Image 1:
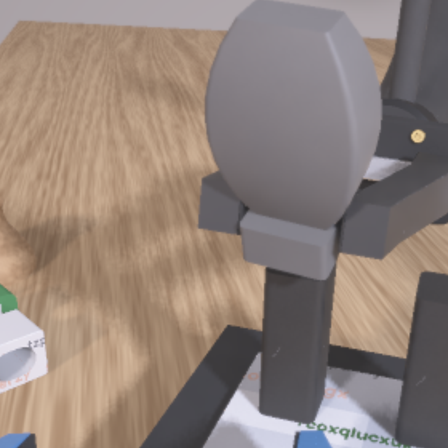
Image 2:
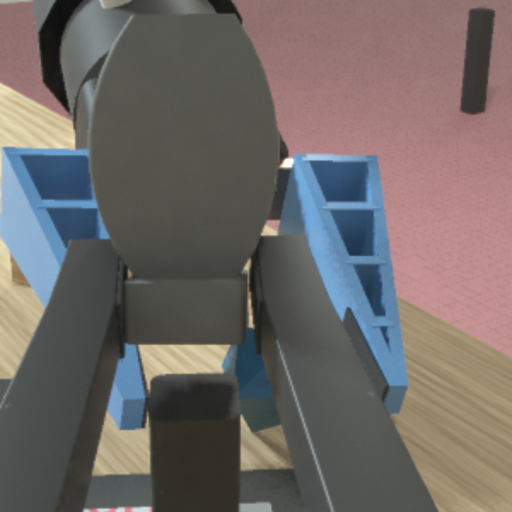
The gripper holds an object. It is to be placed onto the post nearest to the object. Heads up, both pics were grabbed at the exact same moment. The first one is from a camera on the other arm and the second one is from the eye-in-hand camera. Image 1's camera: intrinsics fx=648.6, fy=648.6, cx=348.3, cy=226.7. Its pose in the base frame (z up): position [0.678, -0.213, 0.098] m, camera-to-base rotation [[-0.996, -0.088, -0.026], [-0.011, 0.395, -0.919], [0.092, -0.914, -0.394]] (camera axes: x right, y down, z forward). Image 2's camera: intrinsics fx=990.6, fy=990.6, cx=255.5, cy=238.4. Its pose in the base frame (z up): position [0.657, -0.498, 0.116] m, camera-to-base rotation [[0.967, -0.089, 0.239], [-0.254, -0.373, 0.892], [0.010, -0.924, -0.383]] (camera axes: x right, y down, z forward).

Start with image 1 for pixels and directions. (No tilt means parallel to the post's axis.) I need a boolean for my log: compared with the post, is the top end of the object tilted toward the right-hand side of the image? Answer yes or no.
no
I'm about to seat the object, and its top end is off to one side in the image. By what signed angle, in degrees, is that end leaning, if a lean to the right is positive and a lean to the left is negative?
-4°
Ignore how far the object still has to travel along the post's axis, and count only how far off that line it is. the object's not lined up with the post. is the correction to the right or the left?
to the right
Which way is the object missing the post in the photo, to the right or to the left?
It's missing it to the left.
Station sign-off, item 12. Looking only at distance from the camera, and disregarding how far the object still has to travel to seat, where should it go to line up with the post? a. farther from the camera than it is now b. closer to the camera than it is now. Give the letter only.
a
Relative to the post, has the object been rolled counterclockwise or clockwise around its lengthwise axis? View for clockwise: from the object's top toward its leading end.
clockwise
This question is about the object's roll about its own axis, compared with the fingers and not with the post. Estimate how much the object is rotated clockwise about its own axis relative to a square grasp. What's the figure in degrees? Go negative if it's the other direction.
6
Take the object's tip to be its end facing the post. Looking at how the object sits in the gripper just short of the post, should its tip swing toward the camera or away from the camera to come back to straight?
Its tip should swing 17° toward the camera.
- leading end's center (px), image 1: (299, 243)
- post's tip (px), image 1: (302, 263)
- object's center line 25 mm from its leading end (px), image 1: (296, 152)
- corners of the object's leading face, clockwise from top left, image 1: (276, 208), (354, 225), (325, 282), (241, 261)
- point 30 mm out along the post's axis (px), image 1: (310, 144)
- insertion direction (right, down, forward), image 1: [-0.09, 0.91, 0.39]
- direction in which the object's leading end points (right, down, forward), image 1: [-0.02, 0.76, 0.65]
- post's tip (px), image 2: (194, 396)
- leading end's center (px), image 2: (189, 334)
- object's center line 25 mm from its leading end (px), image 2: (187, 189)
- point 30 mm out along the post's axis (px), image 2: (191, 232)
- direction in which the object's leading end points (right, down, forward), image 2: [0.01, 1.00, 0.08]
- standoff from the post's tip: 8 mm
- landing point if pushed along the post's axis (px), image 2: (190, 376)
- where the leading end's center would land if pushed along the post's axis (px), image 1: (297, 275)
